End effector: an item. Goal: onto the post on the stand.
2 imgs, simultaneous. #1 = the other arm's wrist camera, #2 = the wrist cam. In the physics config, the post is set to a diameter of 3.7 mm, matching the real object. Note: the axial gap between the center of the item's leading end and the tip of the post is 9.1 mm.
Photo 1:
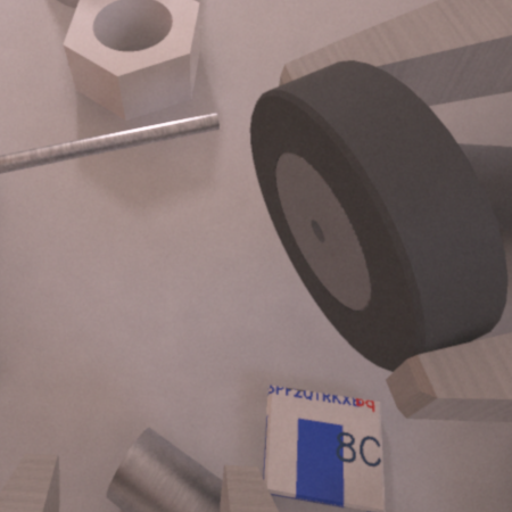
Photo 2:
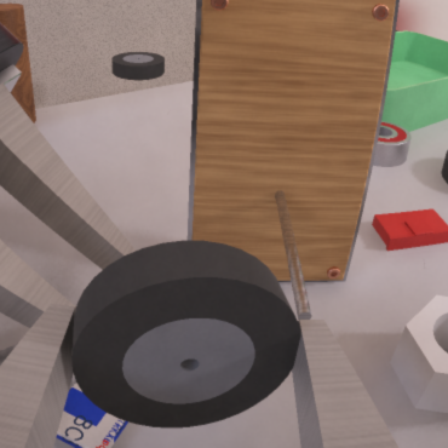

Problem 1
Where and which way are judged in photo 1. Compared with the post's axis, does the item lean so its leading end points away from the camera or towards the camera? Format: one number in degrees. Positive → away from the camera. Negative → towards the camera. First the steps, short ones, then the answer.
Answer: Leading end at [317, 231]
10 mm back along its center line: [369, 207]
If it were straight, that would be at [374, 219]
The difference has a component of 1.5 px away from the camera
At about 2.47 px/mm, that's 1.5 / 2.47 = 0.6 mm
Its rear end leans asin(0.6 / 10) = 3° that way, so its leading end points towards the camera
So: -3
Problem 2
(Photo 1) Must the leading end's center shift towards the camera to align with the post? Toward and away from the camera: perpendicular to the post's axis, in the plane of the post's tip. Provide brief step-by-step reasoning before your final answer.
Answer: Photo 1: leading end at [317, 231], post at [217, 120]
Photo 2: leading end at [181, 323], post at [304, 317]
Let g be the gap along the axis, d the offset away from photo 1's camera, and s the offset downward in photo 1
s ≈ 23.9 mm
In photo 1 it looks 13.1 mm out along the axis: 0.99 g - 0.17 d + 0.02 s = 13.1
In photo 2 it looks -3.5 mm out along the axis: 0.73 g + 0.66 d + 0.18 s = -3.5
Solving: g = 9.0 mm, d = -21.8 mm
So: no
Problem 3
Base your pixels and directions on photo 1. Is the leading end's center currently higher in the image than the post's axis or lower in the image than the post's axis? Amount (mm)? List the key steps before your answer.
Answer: Leading end at [317, 231], post at [217, 120]
Gap along the axis ≈ 9.1 mm
Pushed straight on, it lands at [265, 242]
Its miss has a component of 127.1 px down in the image
Scale that way ≈ 5.31 px/mm
Offset = 127.1 / 5.31 = 23.9 mm
So: lower, 23.9 mm
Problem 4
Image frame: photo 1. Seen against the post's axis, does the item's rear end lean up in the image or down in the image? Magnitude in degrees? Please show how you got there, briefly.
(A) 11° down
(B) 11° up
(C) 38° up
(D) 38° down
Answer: Leading end at [317, 231]
10 mm back along its center line: [369, 207]
If it were straight, that would be at [374, 219]
The difference has a component of 11.4 px up in the image
At about 5.89 px/mm, that's 11.4 / 5.89 = 1.9 mm
Its rear end leans asin(1.9 / 10) = 11° that way, so its leading end points down in the image
So: B
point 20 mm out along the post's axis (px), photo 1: [309, 102]
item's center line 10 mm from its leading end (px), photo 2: [187, 353]
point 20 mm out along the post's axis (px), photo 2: [315, 374]
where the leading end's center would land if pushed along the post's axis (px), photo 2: [183, 298]
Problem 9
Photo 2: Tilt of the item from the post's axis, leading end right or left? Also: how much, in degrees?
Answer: left, 12°
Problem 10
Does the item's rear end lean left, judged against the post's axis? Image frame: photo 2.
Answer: no
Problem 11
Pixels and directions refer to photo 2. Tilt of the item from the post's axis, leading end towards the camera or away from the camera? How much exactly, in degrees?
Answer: away, 1°
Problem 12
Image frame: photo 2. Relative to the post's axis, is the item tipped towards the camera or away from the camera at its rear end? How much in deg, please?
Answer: towards, 1°
